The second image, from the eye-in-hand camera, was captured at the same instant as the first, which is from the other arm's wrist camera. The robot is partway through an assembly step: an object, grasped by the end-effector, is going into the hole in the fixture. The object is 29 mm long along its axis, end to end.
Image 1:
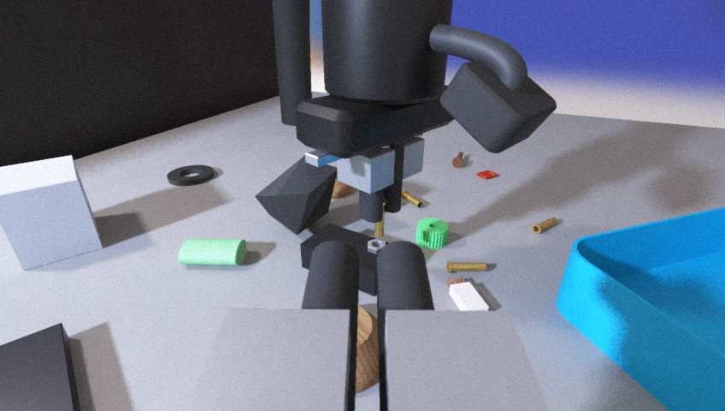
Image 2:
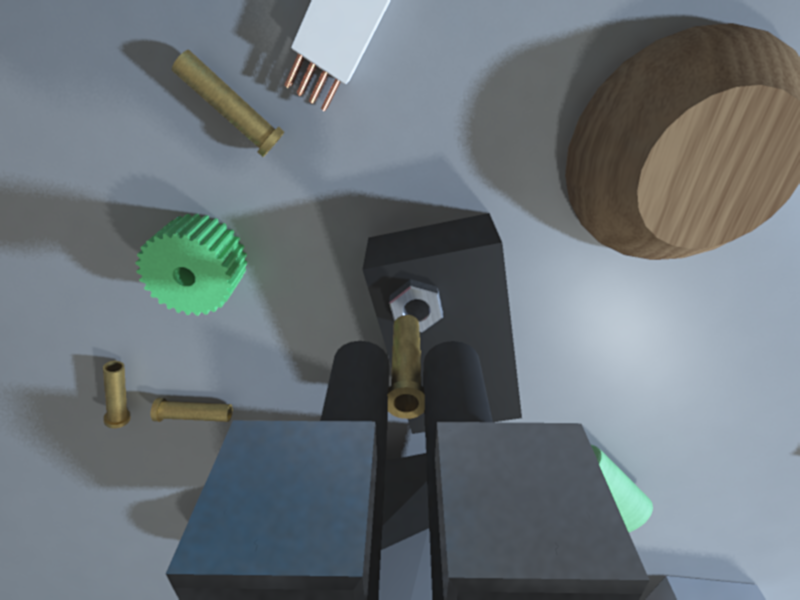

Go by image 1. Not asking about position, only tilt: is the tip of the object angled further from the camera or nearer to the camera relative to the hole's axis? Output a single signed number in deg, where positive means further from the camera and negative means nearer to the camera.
0
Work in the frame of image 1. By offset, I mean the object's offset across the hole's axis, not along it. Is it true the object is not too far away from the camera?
No
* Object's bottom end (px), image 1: [379, 234]
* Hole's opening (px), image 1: [376, 243]
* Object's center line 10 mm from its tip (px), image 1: [379, 223]
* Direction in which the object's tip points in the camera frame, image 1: [-0.01, 0.89, 0.46]
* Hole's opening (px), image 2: [416, 310]
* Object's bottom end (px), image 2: [406, 325]
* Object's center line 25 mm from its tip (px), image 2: [406, 390]
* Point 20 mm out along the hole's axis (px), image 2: [417, 355]
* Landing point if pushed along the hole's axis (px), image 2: [406, 311]
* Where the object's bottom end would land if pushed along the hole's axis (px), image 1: [378, 242]
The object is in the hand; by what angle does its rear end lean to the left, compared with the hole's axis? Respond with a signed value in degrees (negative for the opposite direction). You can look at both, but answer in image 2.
0
